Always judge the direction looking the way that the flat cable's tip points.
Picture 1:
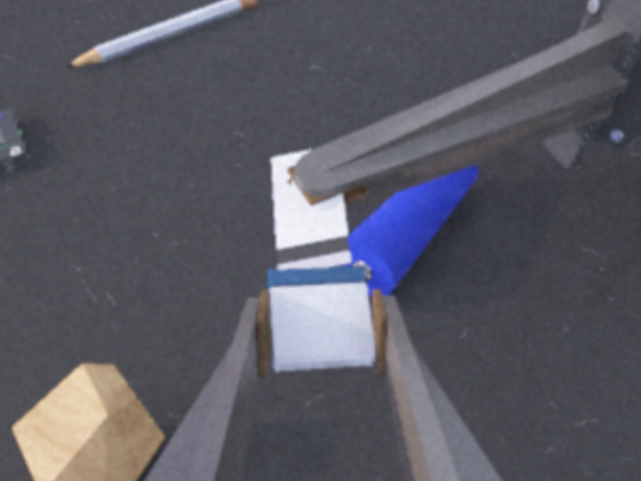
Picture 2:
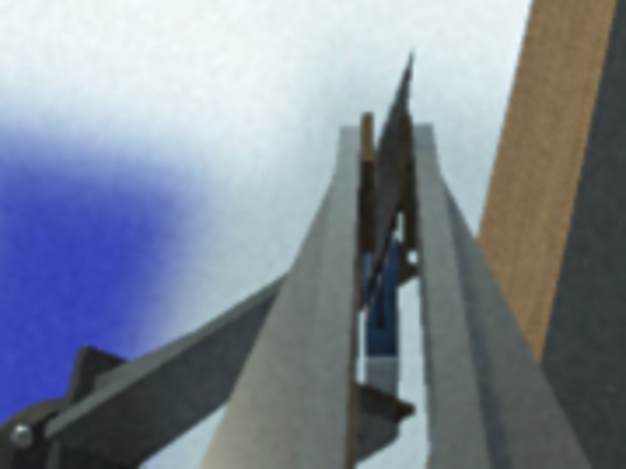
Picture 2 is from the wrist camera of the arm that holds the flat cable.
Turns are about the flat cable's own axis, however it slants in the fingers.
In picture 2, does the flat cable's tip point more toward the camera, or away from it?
away
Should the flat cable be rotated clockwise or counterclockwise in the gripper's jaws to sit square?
counterclockwise
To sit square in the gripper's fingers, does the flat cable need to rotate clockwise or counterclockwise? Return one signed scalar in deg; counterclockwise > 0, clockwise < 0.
16
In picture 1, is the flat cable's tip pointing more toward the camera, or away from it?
toward
